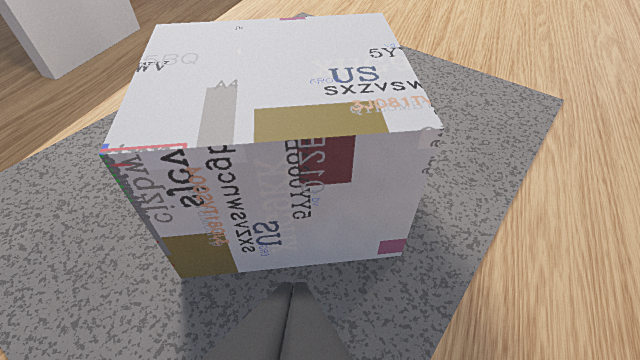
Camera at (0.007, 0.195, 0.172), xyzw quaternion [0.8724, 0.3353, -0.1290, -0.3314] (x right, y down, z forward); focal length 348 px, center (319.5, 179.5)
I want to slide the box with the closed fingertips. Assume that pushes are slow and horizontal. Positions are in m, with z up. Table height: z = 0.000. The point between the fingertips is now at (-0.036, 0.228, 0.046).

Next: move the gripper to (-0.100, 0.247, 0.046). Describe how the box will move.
It slides, and turns clockwise by about 15° (seen from above).

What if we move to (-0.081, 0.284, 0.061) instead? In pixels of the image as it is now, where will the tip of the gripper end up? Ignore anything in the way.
(308, 139)

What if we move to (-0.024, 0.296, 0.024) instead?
(411, 234)
